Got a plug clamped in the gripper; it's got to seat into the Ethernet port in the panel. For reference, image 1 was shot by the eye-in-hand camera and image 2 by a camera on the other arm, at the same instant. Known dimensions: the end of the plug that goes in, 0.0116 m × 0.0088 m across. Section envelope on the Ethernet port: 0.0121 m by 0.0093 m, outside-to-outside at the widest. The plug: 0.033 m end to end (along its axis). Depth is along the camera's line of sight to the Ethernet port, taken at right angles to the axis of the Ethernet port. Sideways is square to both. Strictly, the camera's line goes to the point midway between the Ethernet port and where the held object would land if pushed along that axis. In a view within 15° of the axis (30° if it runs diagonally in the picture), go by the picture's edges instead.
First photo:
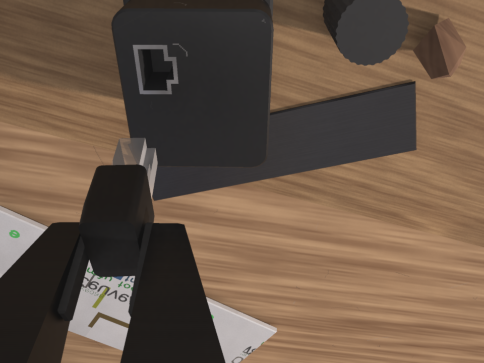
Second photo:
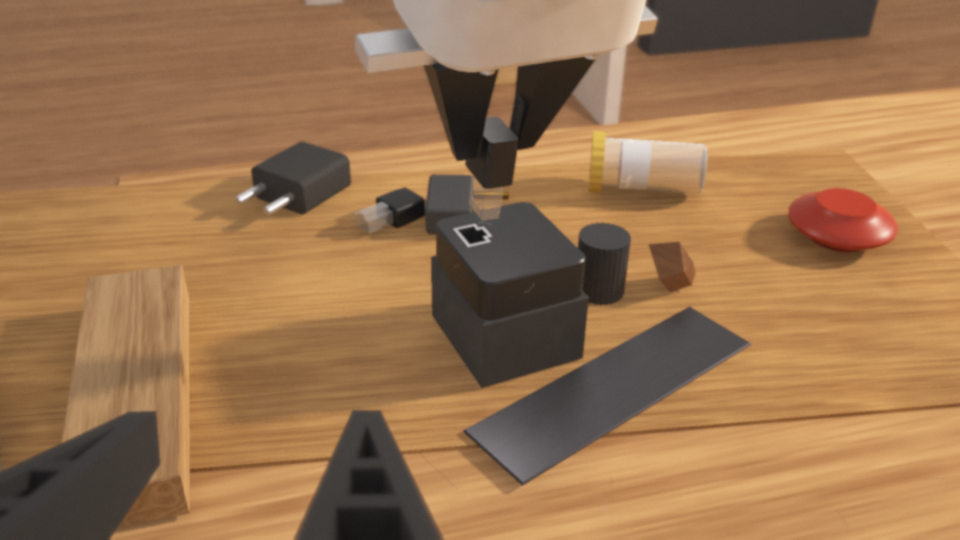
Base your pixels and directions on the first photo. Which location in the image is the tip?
[135, 155]
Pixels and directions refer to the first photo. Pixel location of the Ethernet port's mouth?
[153, 70]
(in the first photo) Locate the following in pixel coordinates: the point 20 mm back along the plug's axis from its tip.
[123, 207]
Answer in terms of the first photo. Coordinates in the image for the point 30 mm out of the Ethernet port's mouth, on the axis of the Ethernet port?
[127, 118]
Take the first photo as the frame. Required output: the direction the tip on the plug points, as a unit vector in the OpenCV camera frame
[-0.05, -0.64, 0.77]
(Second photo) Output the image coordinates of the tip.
[483, 211]
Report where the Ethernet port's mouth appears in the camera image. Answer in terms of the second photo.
[471, 235]
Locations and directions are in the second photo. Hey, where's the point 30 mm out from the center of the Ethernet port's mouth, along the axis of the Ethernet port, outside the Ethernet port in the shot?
[472, 165]
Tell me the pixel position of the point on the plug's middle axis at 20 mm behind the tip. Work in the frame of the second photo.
[489, 162]
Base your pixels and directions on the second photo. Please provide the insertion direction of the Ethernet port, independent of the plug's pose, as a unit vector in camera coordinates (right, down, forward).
[-0.01, 0.83, 0.55]
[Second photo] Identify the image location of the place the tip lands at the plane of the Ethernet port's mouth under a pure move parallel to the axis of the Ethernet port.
[482, 257]
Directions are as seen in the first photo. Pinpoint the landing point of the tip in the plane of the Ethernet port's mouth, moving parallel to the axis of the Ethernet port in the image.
[150, 121]
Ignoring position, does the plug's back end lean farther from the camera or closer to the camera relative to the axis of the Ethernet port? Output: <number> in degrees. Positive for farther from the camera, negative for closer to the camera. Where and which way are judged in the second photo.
-3
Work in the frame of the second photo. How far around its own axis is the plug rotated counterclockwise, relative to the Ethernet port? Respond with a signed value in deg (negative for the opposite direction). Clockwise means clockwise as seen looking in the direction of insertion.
0
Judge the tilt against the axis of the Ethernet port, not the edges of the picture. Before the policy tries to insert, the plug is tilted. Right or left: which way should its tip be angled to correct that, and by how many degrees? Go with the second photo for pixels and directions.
Right, 6 degrees
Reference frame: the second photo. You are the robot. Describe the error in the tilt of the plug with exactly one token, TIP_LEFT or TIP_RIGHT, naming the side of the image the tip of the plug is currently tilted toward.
TIP_LEFT
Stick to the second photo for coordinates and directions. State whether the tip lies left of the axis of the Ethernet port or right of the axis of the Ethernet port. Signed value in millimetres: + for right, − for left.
+4.2
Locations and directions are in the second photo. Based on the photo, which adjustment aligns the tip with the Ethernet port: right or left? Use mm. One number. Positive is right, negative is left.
-4.2
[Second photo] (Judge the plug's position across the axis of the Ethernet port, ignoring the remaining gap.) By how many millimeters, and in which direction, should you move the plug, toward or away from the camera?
15.7 mm away from the camera
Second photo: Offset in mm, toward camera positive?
15.7 mm
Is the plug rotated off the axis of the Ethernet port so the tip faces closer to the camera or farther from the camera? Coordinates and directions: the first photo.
Closer
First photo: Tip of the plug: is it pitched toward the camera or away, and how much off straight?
Toward, 3°
